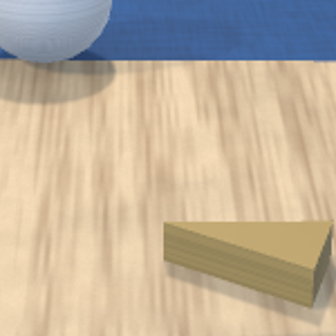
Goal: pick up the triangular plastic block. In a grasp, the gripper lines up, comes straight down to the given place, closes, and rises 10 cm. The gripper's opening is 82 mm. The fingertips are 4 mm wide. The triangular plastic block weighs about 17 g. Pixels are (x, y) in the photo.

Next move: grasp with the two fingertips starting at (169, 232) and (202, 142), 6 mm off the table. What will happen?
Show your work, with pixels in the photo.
Way in: clear.
Between the pads: nothing. They close 59 mm to the side of it.
Answer: The fingers miss it, and close on air.
